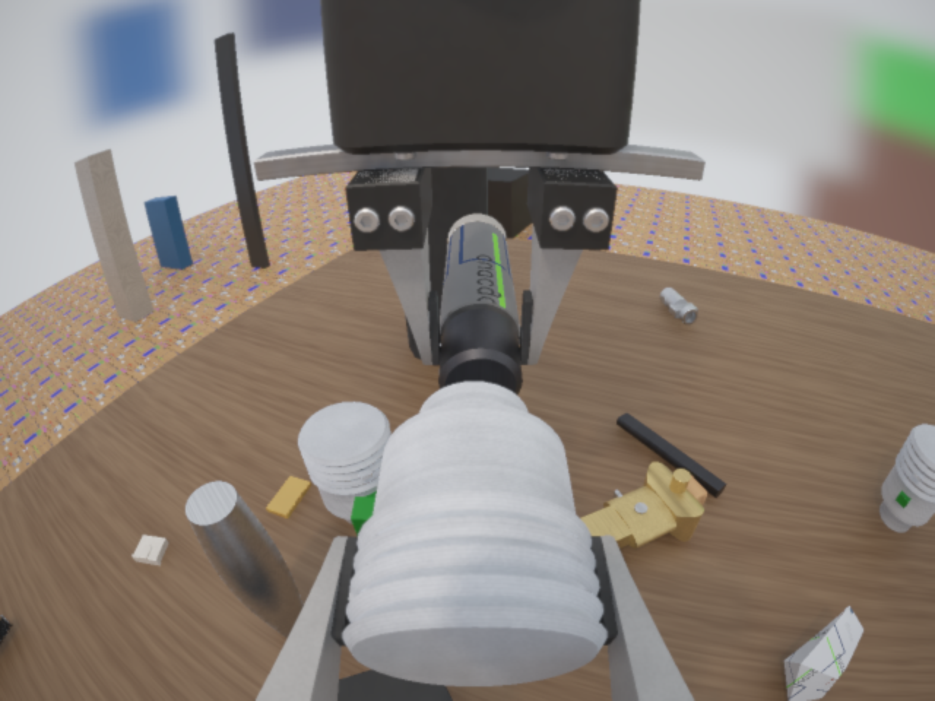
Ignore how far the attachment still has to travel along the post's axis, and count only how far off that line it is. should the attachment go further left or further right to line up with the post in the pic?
further right
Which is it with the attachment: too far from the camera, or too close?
Too far from the camera, 3 mm.
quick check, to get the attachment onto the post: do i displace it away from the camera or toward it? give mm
toward the camera, 3 mm
